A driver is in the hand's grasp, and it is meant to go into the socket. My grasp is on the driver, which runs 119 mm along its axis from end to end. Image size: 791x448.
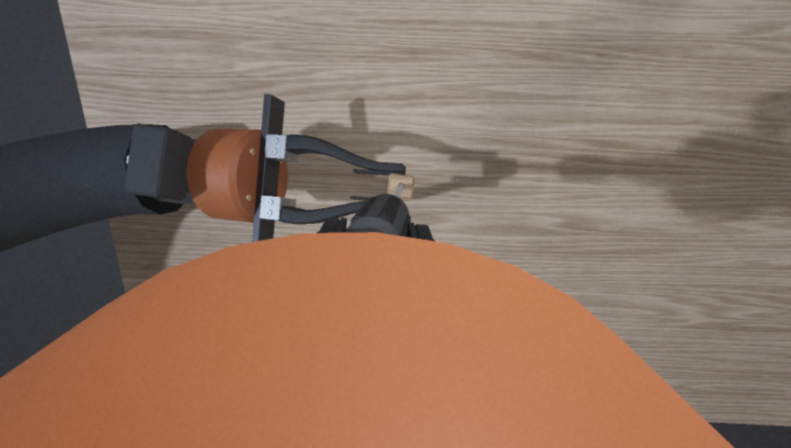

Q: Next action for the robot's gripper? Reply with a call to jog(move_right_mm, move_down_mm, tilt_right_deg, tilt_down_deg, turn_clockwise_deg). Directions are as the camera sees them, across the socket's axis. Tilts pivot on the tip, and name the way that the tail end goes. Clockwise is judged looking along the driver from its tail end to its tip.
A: jog(0.0, -0.2, 7, -14, 0)
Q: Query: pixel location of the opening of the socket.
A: (401, 186)
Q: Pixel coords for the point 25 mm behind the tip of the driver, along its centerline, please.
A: (397, 194)
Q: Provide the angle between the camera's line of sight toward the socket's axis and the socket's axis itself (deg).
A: 4°
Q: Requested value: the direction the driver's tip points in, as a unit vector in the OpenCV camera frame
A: [0.11, -0.28, 0.95]
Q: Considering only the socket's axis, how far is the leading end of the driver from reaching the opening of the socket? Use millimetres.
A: Can't tell exactly from nearly end-on: probably 0 to 18 mm. A look from the side would help.
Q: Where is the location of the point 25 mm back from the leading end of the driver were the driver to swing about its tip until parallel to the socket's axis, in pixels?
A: (402, 183)
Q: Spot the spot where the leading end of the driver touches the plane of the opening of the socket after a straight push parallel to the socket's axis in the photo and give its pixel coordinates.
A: (401, 186)
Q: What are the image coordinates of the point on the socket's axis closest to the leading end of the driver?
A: (401, 186)
